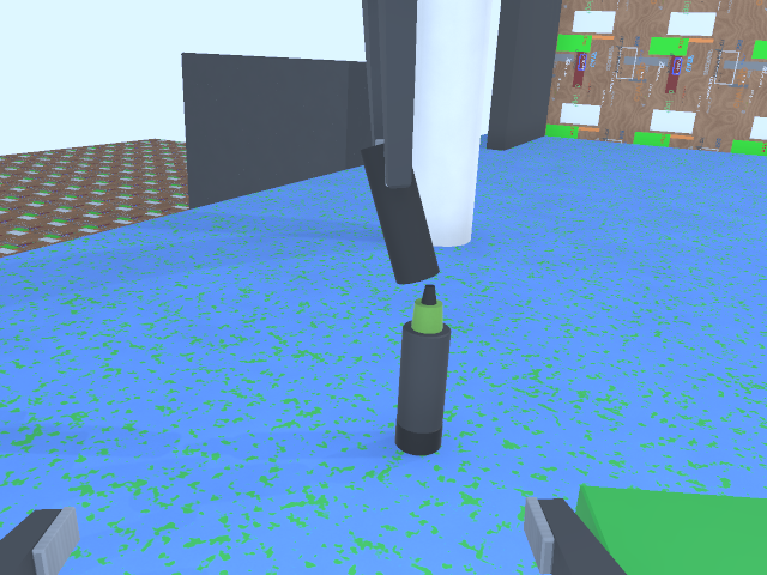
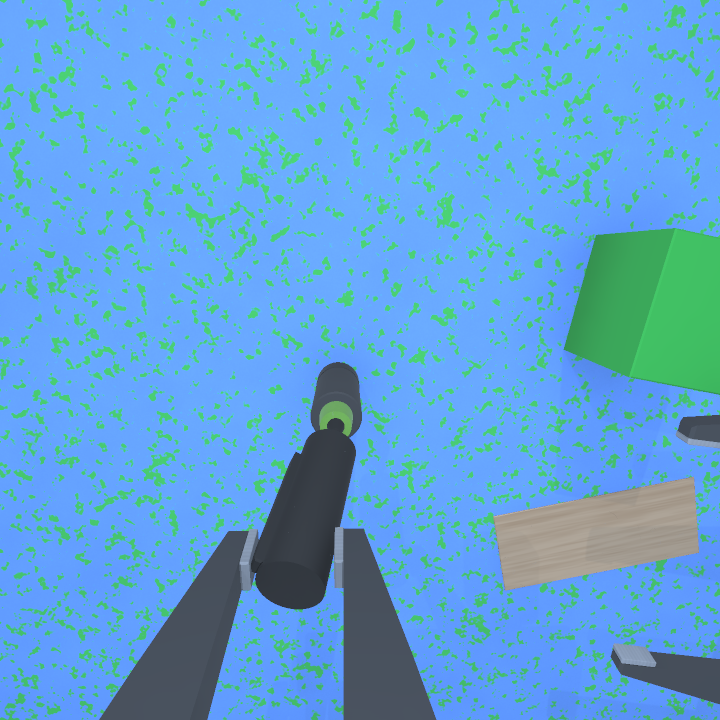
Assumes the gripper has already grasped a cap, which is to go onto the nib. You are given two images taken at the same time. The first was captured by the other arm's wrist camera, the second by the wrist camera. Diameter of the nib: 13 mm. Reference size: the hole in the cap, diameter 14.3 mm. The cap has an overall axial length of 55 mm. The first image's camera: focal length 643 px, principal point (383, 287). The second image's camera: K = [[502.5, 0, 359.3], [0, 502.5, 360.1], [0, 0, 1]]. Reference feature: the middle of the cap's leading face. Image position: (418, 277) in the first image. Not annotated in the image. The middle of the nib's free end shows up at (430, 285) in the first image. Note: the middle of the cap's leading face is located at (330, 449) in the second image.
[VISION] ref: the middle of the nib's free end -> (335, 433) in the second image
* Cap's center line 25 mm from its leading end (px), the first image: (402, 217)
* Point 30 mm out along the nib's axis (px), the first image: (435, 213)
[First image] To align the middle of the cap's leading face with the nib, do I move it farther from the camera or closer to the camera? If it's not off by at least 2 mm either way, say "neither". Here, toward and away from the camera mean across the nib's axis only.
neither
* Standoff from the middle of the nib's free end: 3.1 mm
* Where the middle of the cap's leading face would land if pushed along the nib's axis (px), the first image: (417, 284)
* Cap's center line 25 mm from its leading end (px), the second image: (315, 501)
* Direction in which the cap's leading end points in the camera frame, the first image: [0.26, 0.94, 0.20]
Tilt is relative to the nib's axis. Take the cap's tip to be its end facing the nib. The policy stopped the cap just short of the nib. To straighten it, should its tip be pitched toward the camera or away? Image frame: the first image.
Its tip should be pitched away from the camera.
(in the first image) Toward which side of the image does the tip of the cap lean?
Right
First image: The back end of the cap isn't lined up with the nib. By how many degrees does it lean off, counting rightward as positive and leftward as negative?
-19°
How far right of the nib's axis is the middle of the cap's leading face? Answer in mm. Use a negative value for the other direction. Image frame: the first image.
-5.1
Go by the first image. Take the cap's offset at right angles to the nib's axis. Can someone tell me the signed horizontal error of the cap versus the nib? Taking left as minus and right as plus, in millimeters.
-5.1 mm
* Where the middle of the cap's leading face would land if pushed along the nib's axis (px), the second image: (330, 446)
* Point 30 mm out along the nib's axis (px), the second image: (333, 468)
